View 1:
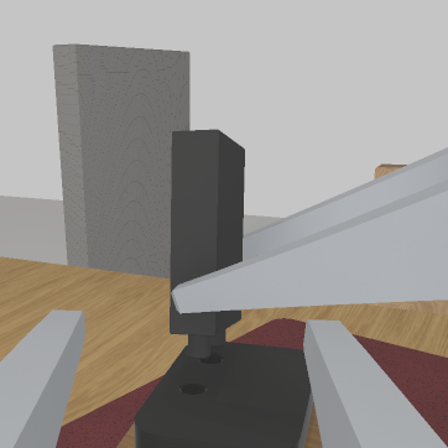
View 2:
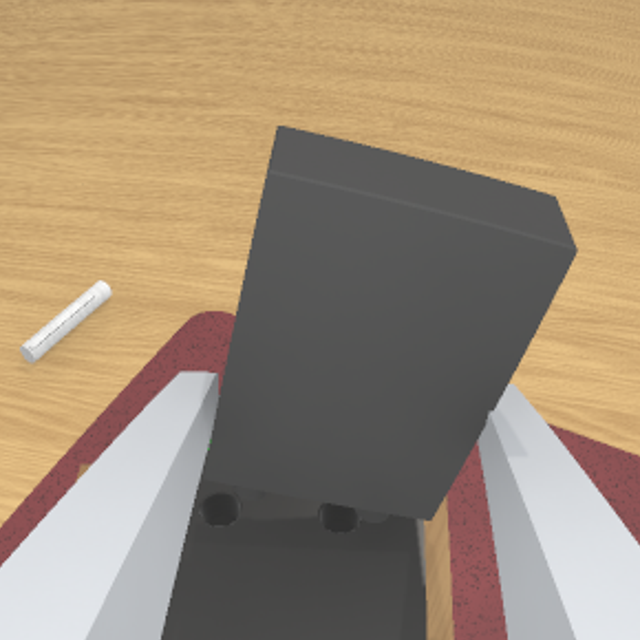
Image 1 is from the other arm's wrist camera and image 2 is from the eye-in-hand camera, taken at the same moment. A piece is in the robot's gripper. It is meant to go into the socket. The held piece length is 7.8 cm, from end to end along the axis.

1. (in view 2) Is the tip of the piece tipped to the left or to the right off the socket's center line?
left
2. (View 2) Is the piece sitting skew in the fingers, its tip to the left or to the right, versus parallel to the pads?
left
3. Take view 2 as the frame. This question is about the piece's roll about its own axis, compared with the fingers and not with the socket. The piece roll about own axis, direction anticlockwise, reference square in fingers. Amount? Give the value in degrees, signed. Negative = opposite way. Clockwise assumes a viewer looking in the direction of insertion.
+0.3
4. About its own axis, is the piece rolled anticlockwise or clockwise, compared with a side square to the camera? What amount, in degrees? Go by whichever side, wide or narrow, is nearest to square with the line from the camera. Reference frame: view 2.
anticlockwise, 12.8°
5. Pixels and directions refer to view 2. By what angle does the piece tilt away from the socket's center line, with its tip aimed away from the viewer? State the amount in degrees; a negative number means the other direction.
-1.2
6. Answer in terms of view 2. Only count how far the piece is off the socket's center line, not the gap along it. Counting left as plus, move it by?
6.9 mm
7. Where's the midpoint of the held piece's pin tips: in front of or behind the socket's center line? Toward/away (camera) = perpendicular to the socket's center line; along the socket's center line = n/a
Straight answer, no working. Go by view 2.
in front
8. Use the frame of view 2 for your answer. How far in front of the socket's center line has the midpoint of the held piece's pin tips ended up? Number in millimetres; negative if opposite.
+1.0
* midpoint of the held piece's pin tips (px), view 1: (207, 351)
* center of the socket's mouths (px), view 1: (202, 372)
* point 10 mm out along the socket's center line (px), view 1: (202, 347)
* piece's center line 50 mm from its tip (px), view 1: (210, 218)
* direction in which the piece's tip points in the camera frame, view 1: [-0.01, 0.99, 0.12]
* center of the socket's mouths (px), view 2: (279, 511)
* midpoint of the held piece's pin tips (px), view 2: (310, 499)
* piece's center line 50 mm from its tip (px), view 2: (375, 322)
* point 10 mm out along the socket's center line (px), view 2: (278, 485)
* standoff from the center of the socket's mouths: 5.9 mm
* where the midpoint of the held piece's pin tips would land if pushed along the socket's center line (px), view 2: (311, 514)
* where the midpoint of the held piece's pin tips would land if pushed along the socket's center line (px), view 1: (207, 365)
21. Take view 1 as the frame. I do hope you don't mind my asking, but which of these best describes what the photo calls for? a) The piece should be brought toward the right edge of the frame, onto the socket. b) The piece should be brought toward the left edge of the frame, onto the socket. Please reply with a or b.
b
